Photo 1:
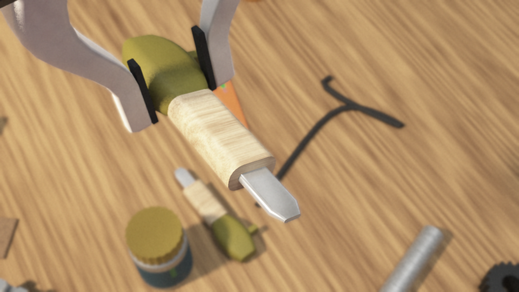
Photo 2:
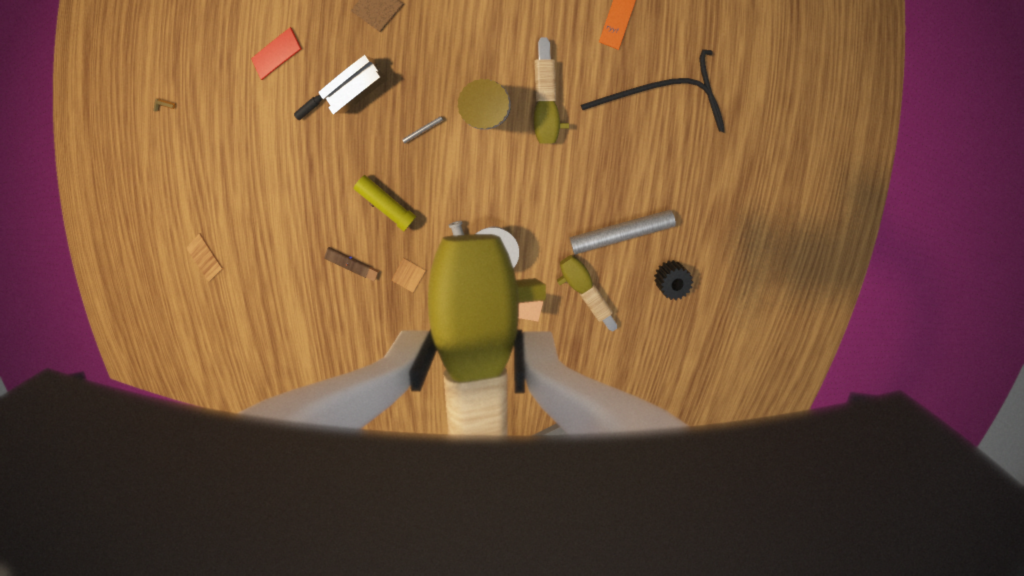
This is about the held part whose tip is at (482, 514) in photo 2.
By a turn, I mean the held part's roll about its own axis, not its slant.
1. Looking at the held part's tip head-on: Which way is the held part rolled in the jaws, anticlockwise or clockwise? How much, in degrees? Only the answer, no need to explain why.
19.9° clockwise

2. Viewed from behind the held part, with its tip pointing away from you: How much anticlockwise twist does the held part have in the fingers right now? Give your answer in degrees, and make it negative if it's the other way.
19.9

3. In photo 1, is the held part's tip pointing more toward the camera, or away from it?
Toward
